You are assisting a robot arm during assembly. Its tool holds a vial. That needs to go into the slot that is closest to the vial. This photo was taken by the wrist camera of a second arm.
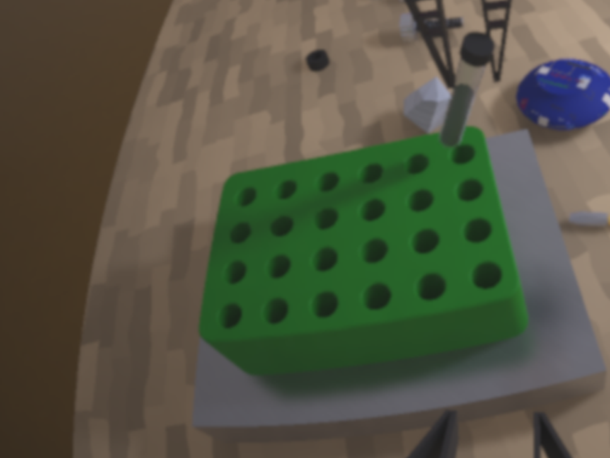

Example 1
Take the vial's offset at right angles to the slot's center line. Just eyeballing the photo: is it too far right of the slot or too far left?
It's too far left.
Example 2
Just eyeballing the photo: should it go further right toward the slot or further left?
It should go further right.
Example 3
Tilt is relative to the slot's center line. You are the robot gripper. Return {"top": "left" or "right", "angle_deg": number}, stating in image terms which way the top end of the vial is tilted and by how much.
{"top": "right", "angle_deg": 18}
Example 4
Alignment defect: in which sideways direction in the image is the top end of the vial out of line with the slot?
Right
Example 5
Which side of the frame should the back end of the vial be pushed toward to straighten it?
Left
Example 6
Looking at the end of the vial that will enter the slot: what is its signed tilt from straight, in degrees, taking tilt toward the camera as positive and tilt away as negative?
-15°
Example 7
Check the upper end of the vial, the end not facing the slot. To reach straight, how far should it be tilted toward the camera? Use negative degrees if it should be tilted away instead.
-15°
